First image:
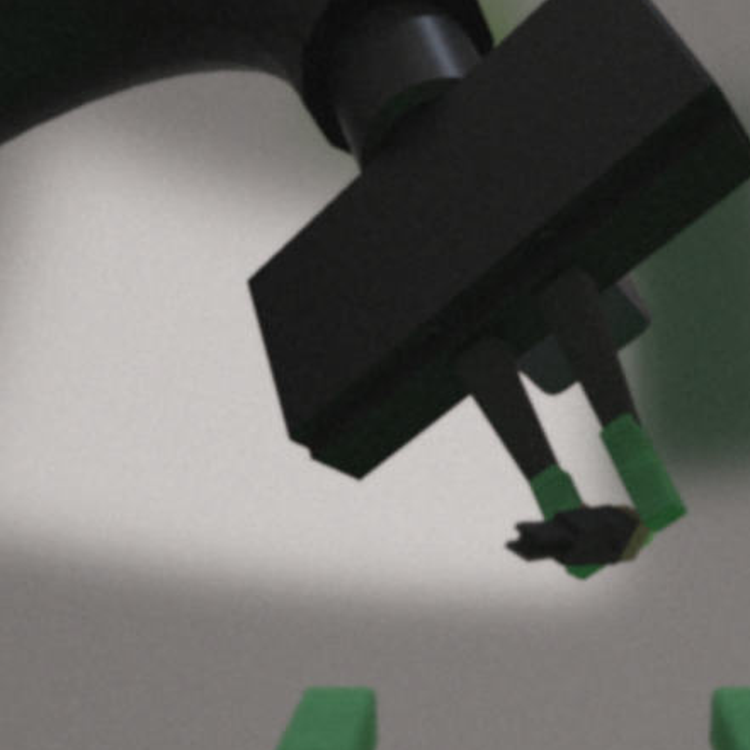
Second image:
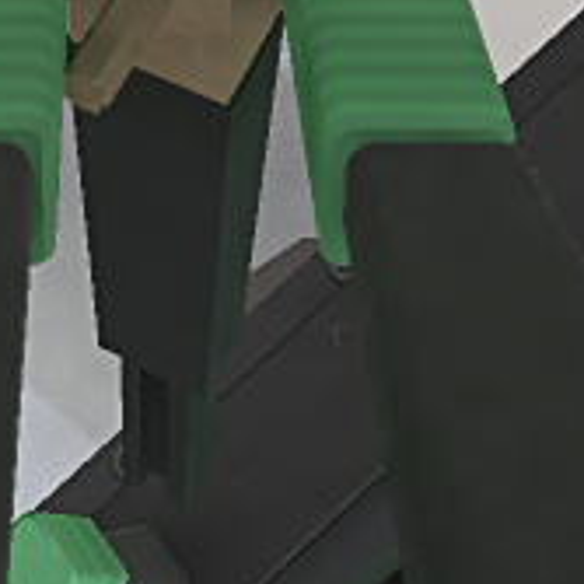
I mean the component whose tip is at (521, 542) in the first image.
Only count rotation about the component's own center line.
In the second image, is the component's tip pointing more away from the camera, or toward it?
Away
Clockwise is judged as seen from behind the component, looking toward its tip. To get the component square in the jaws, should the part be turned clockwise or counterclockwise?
Counterclockwise
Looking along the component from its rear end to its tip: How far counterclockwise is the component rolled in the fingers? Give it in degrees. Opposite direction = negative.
-27.3
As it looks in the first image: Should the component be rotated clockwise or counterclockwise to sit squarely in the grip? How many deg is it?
Clockwise, 27.3°
